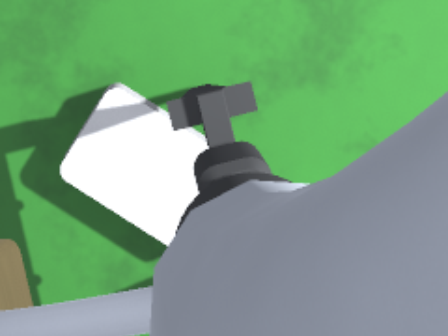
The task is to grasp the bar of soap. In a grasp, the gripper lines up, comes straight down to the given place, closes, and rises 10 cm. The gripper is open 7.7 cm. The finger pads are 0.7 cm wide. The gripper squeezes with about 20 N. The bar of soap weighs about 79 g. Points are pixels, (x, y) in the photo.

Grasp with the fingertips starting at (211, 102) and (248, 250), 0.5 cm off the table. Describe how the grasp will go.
It slips out as the fingers close.
